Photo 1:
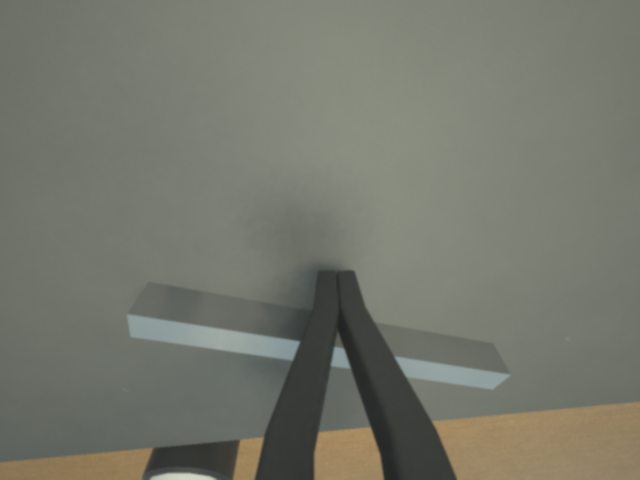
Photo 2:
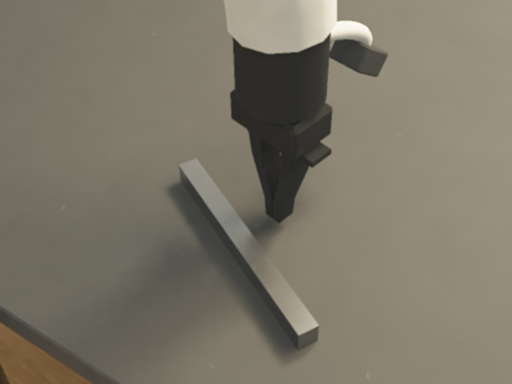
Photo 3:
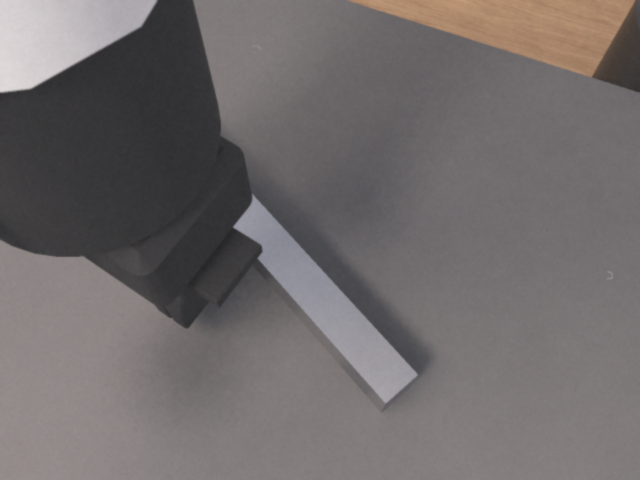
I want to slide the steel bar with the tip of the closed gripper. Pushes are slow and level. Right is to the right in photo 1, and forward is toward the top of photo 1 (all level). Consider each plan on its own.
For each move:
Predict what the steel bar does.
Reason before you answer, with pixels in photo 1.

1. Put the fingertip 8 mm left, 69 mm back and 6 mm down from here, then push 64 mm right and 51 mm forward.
Center of mass: (336, 340)
Path: (319, 356) to (438, 300)
Looking along the push, its line passes 11 mm right of the center of mass.
Pushing on the right turns it counterclockwise.
Answer: It slides, and turns counterclockwise by about 25° (seen from above).

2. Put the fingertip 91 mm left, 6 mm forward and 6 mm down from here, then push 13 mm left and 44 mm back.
Center of mass: (336, 340)
Path: (143, 268) to (149, 326)
Looking along the push, its line passes 105 mm right of the center of mass.
Pushing on the right turns it counterclockwise.
Answer: It slides, and turns counterclockwise by about 15° (seen from above).

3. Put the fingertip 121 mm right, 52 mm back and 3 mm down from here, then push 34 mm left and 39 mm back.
Center of mass: (336, 340)
Path: (534, 340) to (459, 375)
Looking along the push, its line passes 92 mm left of the center of mass.
Pushing on the left turns it clockwise.
Answer: It slides, and turns clockwise by about 15° (seen from above).

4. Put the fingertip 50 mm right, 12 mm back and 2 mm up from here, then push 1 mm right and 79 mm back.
Center of mass: (336, 340)
Path: (434, 304) to (408, 385)
Looking along the push, its line passes 48 mm left of the center of mass.
Pushing on the left turns it clockwise.
Answer: It slides, and turns clockwise by about 25° (seen from above).

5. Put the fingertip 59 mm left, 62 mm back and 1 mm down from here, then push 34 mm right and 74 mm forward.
Center of mass: (336, 340)
Path: (234, 357) to (280, 264)
Looking along the push, its line passes 50 mm left of the center of mass.
Pushing on the left turns it clockwise.
Answer: It slides, and turns clockwise by about 35° (seen from above).
